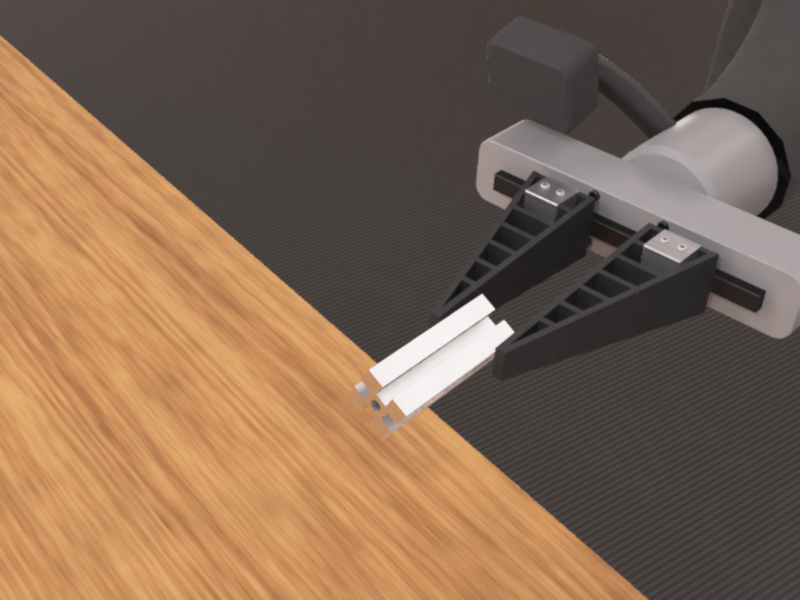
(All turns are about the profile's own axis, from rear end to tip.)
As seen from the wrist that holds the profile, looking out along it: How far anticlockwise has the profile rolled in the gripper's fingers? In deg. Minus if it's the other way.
30

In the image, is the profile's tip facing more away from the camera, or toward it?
toward

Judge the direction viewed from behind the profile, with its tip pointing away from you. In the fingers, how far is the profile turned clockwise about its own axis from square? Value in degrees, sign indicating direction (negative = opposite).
-30

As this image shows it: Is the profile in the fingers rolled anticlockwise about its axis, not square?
no
